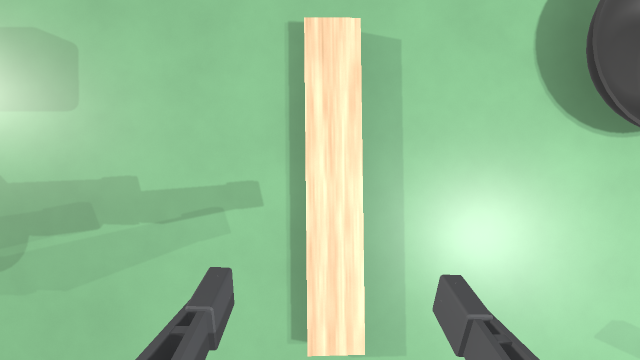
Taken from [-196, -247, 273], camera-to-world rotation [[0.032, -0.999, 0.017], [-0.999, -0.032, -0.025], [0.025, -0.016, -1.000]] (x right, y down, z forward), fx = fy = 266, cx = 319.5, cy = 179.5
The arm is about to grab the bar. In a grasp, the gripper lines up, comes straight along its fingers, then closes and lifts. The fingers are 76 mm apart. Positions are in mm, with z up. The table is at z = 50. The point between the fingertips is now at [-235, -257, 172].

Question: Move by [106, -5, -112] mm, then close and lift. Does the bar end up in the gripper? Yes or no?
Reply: Yes

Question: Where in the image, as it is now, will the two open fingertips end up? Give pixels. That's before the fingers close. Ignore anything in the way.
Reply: [287, 100] and [381, 104]

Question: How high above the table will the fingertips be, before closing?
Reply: 10 mm

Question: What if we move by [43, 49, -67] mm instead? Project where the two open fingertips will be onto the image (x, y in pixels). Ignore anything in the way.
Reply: [188, 173] and [310, 178]

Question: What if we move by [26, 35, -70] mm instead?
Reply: [211, 201] and [331, 206]

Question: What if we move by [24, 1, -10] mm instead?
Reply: [240, 218] and [423, 225]
